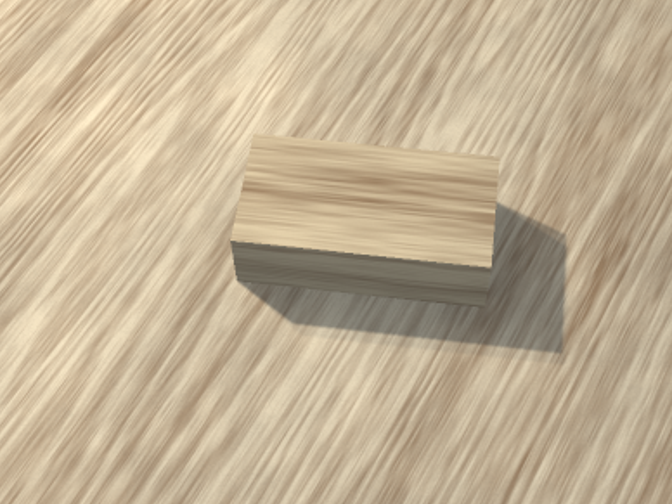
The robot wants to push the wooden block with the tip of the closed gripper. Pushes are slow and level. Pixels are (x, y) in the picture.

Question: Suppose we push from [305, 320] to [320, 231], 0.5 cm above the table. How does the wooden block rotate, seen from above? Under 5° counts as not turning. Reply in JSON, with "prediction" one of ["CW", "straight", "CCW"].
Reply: {"prediction": "CW"}
